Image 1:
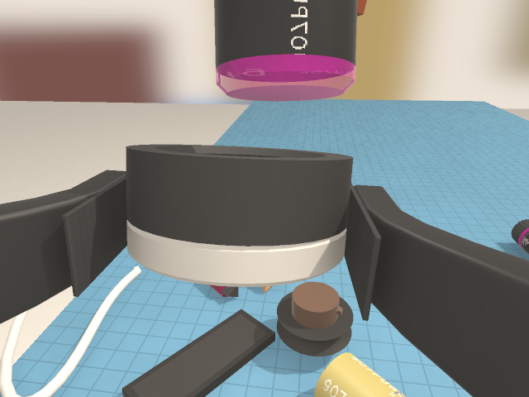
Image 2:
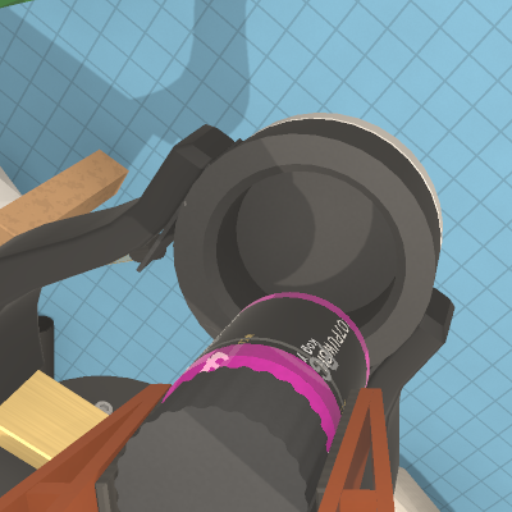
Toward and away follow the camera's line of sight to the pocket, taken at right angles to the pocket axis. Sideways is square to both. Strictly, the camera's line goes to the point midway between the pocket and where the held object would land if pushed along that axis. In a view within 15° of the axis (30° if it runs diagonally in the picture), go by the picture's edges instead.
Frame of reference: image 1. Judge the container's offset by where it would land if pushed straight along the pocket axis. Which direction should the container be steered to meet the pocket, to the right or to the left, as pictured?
It should be steered to the left.
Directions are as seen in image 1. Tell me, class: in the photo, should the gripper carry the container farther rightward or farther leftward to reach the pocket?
It should carry it farther leftward.
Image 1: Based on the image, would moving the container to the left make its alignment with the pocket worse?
No
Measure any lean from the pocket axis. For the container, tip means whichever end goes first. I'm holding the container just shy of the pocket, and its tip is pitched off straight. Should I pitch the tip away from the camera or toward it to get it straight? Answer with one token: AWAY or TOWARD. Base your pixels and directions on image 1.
AWAY
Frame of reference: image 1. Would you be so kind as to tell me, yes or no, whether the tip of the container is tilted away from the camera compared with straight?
No
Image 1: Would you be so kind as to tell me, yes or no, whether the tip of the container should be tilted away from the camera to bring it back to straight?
Yes
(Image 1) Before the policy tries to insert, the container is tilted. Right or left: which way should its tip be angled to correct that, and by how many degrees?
Left, 3 degrees
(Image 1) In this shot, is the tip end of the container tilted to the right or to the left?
It's tilted to the right.
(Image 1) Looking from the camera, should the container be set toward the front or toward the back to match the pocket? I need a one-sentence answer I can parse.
It should be set toward the back.
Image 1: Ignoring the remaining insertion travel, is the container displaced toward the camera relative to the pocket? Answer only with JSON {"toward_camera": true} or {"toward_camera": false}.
{"toward_camera": true}
